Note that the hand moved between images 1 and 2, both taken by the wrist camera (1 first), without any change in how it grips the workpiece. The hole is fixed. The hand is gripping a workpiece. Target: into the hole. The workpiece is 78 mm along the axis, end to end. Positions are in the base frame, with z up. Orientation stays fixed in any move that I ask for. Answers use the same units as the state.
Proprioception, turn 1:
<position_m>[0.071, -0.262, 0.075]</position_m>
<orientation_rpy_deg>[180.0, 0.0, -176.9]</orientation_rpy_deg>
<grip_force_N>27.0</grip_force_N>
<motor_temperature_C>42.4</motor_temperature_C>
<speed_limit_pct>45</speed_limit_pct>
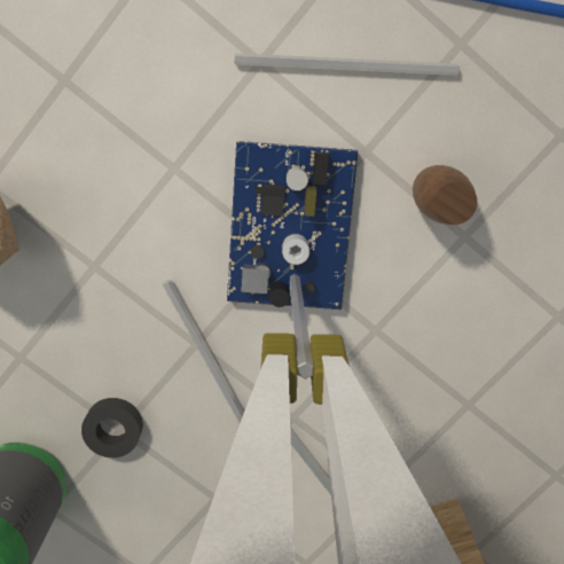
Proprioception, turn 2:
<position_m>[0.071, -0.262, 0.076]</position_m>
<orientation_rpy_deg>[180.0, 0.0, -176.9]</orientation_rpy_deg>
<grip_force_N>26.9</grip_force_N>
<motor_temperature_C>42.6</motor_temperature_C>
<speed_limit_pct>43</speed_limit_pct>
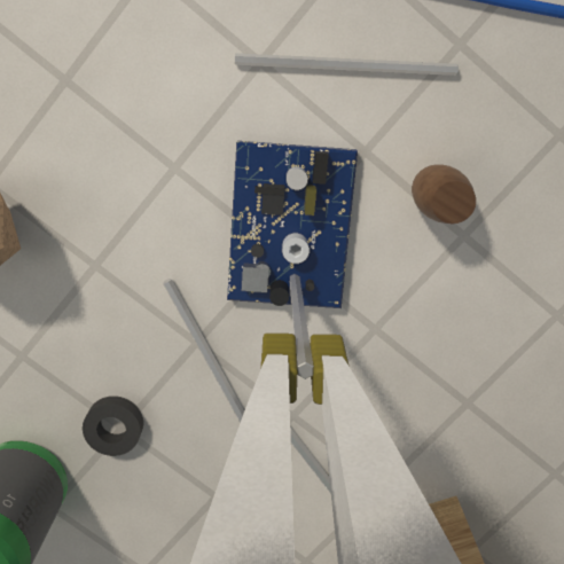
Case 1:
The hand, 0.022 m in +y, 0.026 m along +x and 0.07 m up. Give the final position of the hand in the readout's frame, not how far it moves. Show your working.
Now at [0.071, -0.262, 0.076]
Move by [0.026, 0.022, 0.070]
x: 0.071 + 0.026 = 0.097
y: -0.262 + 0.022 = -0.240
z: 0.076 + 0.070 = 0.146
Final answer: [0.097, -0.240, 0.146]
